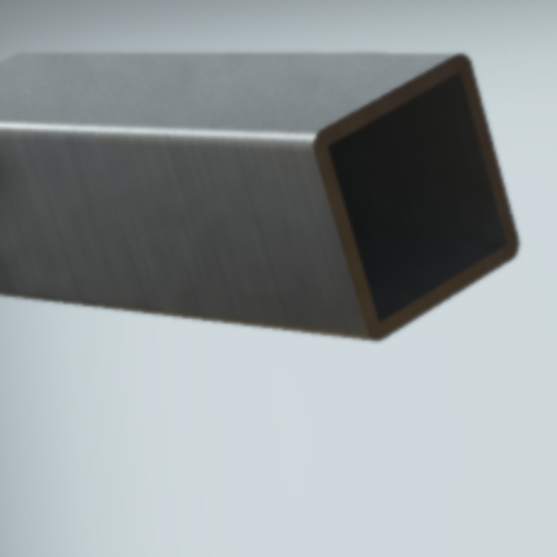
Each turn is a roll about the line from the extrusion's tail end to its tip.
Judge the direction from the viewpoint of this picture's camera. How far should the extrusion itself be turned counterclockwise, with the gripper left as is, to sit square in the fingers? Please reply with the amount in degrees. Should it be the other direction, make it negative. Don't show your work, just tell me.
-26.3
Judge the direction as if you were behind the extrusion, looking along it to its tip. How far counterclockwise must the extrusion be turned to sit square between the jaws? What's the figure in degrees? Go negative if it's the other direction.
26.3
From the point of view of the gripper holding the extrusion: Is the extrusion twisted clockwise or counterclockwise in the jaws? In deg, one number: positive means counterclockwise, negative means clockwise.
-26.3
